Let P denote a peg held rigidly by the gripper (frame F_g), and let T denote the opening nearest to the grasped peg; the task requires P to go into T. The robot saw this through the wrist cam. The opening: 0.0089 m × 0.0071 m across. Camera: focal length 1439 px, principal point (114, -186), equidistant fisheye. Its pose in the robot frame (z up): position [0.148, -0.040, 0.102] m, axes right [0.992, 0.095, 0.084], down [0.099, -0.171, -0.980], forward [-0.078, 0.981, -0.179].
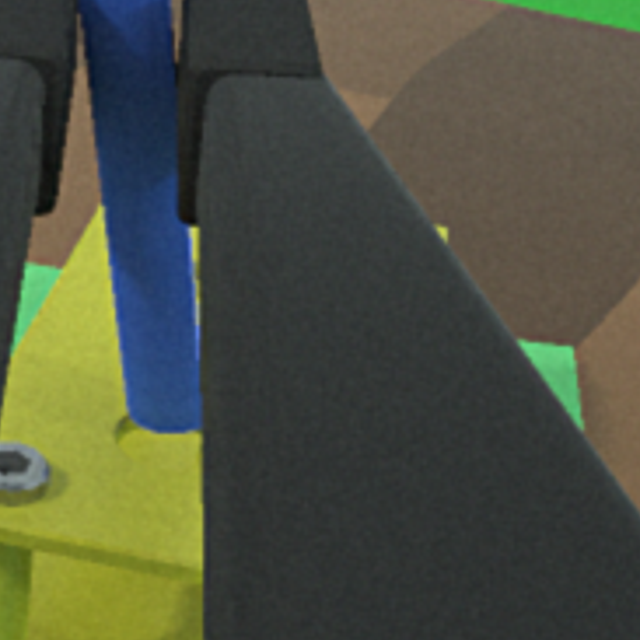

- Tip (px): (175, 400)
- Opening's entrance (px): (170, 436)
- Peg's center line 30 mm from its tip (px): (147, 110)
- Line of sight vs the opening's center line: 55 degrees
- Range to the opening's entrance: 12.7 cm
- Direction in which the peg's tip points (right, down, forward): [0.09, 0.94, 0.34]
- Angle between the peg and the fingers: 86 degrees
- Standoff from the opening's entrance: 2.7 mm
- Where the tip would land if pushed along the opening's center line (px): (171, 426)
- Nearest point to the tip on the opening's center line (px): (173, 411)
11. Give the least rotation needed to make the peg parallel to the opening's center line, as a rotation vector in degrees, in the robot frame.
[-11, 9, 0]
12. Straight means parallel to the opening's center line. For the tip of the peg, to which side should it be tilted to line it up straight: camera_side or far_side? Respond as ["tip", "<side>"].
["tip", "camera_side"]
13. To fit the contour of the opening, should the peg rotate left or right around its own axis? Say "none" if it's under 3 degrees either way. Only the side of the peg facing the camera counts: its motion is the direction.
Left
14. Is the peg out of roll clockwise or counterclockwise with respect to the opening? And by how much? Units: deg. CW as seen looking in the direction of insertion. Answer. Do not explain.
Counterclockwise, 11 degrees
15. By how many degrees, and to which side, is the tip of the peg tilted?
9° to the right
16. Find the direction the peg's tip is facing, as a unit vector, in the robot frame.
[0.16, 0.18, -0.97]
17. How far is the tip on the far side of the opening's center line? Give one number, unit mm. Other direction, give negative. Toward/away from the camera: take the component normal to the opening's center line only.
1.7
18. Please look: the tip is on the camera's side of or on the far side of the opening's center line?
Far side
